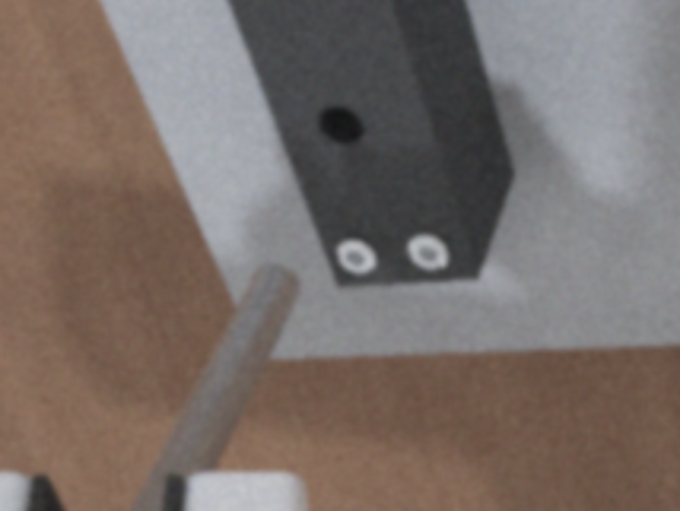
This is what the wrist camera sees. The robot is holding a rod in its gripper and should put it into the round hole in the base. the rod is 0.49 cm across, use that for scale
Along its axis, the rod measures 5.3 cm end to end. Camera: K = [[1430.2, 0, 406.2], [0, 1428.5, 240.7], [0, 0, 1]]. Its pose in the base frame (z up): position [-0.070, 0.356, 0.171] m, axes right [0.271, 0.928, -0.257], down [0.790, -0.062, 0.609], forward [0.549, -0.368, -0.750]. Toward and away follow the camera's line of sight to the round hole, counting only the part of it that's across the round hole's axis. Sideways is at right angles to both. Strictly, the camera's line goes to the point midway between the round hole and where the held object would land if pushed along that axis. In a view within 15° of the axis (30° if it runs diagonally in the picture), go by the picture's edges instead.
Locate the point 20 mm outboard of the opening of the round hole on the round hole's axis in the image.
[284, 233]
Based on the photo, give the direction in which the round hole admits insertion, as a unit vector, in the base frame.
[0.00, 0.00, -1.00]
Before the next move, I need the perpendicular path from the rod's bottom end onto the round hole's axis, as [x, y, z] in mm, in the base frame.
[0.3, -2.5, 0.0]
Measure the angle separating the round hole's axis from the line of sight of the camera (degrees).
38°
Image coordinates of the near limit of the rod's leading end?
[286, 267]
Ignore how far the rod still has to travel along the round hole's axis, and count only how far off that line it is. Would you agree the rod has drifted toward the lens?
Yes
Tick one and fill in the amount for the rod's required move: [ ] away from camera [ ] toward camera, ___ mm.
Away from camera, 2 mm
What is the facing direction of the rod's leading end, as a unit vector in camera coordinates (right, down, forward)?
[0.25, -0.61, 0.75]
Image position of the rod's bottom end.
[277, 283]
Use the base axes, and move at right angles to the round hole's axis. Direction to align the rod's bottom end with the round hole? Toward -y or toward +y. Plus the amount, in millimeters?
-y, 3 mm
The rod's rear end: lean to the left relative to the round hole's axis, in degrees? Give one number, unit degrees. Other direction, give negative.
0
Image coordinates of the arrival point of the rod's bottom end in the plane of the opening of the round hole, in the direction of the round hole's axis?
[360, 122]
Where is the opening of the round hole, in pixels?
[340, 127]
